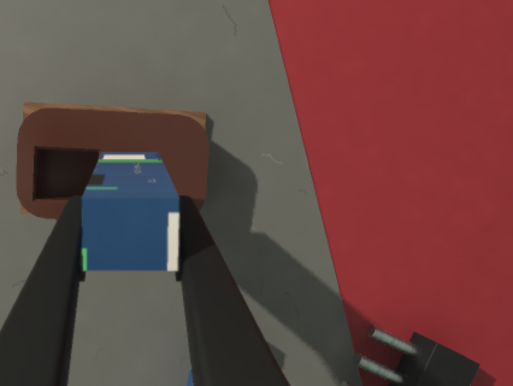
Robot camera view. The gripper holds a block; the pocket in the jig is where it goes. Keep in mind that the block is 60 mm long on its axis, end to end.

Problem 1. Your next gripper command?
Tilt the block's back end 2.3 deg right and 5.8 deg up in the image, pivoting on its tip. Twist it 3.1 deg clockwise, as seen from its back end. Shift the block 20.9 mm left and 1.9 mm down in the image. Then push it straight in.
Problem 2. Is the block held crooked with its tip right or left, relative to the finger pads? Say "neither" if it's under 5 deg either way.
neither
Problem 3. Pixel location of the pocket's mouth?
(66, 175)
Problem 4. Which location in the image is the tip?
(130, 173)
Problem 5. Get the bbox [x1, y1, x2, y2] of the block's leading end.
[102, 152, 158, 195]
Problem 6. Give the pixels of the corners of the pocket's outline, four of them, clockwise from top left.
(36, 148), (98, 152), (96, 202), (35, 199)
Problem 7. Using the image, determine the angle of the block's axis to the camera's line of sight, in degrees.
10.4 deg
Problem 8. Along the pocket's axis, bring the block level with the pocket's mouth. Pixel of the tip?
(128, 170)
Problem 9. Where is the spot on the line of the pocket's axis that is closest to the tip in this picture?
(61, 180)
